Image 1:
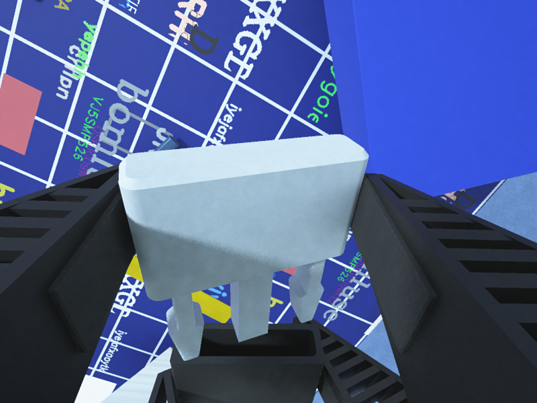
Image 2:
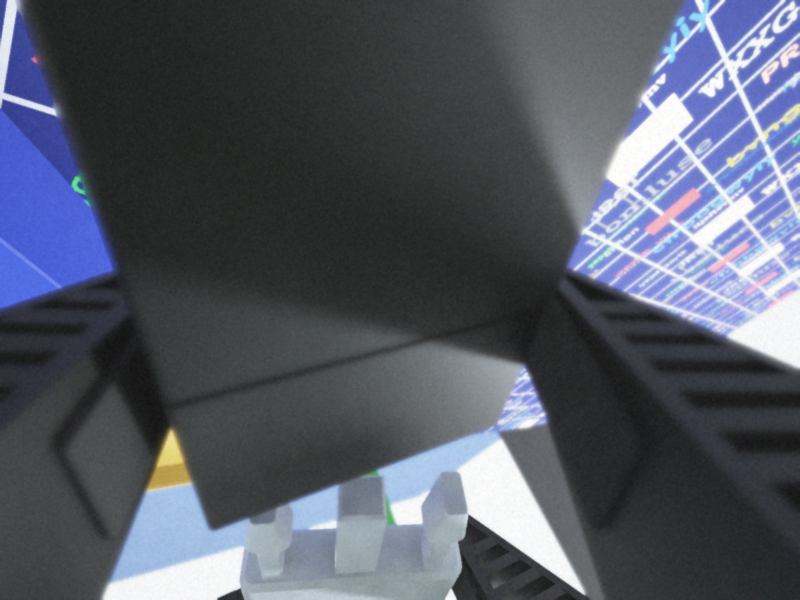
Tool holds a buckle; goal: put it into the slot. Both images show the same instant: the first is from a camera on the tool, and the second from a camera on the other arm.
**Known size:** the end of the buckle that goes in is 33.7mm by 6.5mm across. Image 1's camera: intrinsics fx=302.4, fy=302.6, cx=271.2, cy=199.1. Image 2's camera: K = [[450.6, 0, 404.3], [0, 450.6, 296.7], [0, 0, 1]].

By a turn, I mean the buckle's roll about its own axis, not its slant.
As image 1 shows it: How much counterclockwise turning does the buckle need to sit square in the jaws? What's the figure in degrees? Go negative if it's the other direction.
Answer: -20
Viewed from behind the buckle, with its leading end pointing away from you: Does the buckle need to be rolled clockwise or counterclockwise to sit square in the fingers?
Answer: clockwise
